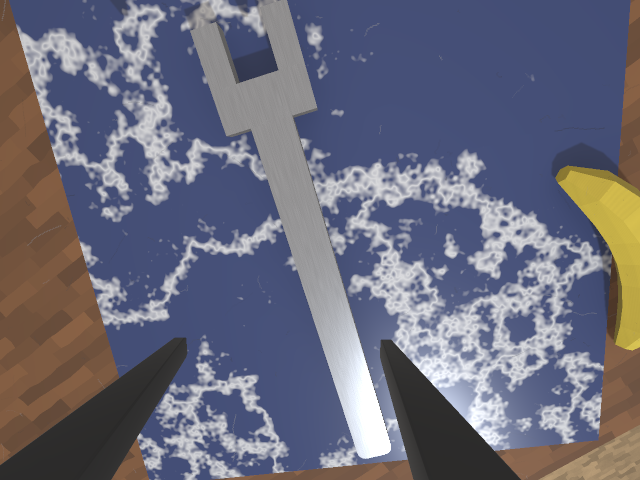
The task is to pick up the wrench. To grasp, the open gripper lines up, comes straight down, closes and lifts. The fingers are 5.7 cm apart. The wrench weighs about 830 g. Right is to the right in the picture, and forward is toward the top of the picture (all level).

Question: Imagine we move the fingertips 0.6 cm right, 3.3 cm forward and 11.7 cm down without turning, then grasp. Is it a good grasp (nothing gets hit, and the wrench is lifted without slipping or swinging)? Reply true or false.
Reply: false

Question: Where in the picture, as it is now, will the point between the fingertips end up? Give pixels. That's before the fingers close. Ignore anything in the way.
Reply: (311, 190)
